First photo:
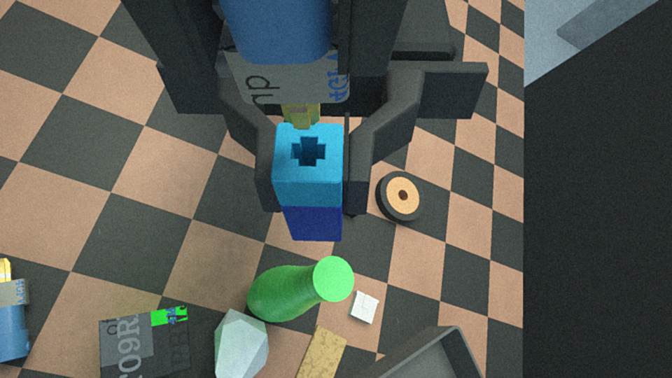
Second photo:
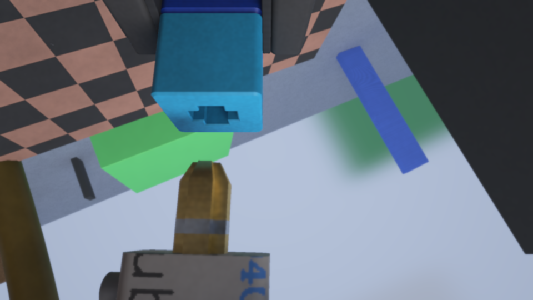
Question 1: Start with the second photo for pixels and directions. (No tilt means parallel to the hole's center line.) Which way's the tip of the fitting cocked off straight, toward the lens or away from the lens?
Toward
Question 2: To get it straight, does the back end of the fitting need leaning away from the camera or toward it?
Toward the camera
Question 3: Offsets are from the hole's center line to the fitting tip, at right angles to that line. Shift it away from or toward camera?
Away
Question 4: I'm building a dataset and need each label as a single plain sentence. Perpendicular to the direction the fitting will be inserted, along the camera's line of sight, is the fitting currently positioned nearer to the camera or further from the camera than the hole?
It is positioned nearer to the camera.
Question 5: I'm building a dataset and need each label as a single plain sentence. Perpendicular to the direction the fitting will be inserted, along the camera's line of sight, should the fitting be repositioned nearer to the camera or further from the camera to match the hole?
It should be repositioned further from the camera.
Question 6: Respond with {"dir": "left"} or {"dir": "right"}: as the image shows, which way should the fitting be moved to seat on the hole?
{"dir": "right"}
